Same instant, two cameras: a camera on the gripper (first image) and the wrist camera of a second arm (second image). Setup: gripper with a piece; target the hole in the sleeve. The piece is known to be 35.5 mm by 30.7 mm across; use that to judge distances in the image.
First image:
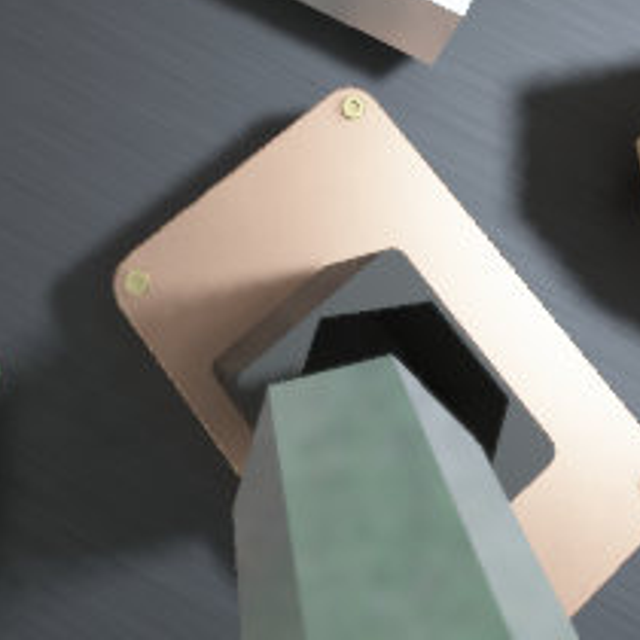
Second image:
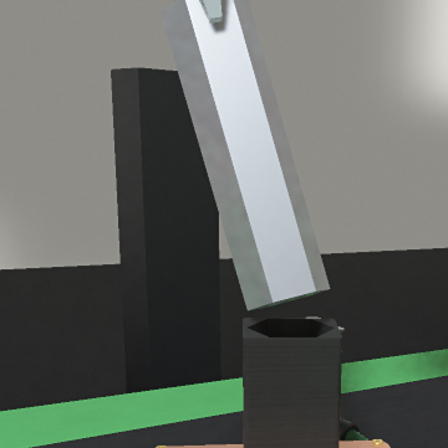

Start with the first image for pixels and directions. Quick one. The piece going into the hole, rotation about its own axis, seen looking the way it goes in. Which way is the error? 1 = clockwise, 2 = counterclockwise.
2

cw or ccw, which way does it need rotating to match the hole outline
cw

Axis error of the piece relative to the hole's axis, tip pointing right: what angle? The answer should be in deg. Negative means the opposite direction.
2

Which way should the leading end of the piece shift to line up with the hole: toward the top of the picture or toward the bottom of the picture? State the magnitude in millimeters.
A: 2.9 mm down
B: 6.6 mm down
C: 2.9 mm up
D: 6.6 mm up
D

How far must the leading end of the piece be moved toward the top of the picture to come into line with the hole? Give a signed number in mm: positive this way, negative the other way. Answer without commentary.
6.6

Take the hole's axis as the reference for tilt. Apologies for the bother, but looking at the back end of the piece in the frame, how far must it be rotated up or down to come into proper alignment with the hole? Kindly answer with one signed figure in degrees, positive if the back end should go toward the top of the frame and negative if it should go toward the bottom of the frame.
+22°

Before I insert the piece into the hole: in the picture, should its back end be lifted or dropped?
Lifted

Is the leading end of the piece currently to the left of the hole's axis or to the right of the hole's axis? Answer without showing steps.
Left

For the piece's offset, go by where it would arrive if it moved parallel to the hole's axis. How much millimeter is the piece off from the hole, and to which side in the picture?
8.0 mm to the left
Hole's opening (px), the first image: (395, 418)
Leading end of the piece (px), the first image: (356, 476)
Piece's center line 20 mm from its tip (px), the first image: (381, 566)
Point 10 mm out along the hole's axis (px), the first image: (411, 424)
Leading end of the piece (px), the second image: (289, 299)
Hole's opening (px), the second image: (291, 327)
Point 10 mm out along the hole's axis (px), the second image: (291, 303)
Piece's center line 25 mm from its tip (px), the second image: (272, 241)
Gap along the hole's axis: 9.3 mm
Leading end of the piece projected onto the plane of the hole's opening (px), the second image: (289, 321)
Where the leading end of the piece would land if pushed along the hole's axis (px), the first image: (344, 467)
